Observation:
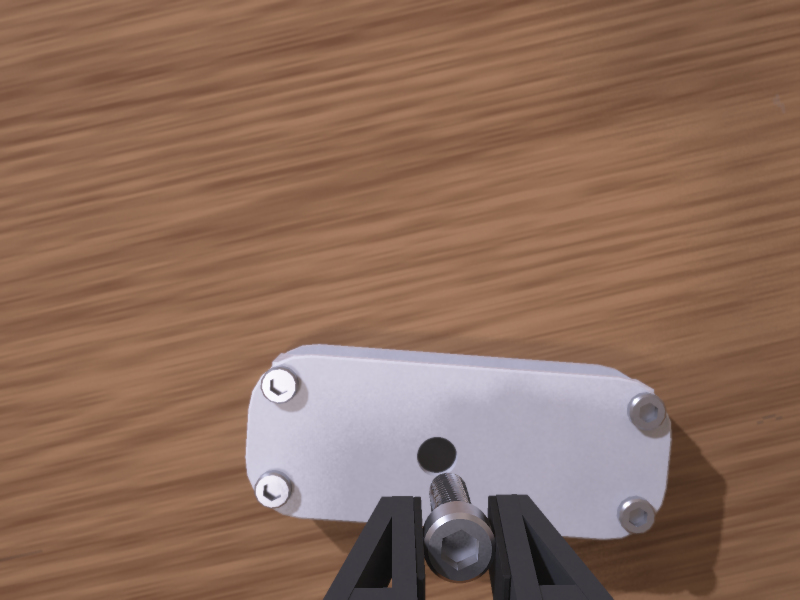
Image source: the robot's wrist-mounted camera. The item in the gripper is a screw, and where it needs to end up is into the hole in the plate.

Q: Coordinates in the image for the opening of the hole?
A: (437, 456)
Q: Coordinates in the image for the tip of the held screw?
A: (447, 490)
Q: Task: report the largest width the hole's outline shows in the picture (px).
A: 40
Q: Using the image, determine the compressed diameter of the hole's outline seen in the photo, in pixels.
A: 39
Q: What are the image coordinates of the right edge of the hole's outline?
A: (456, 452)
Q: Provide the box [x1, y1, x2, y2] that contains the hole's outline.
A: [417, 436, 457, 476]
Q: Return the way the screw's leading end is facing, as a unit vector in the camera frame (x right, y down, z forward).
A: [-0.01, -0.08, 1.00]
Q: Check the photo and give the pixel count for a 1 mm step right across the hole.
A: 5.5
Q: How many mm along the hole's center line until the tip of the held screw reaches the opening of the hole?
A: 19 mm
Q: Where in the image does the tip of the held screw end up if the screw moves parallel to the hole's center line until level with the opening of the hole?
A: (440, 456)
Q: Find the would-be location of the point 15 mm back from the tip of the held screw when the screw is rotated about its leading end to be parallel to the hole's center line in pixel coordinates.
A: (454, 525)
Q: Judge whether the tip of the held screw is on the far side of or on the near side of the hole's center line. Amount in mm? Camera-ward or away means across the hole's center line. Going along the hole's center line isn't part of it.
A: 0 mm
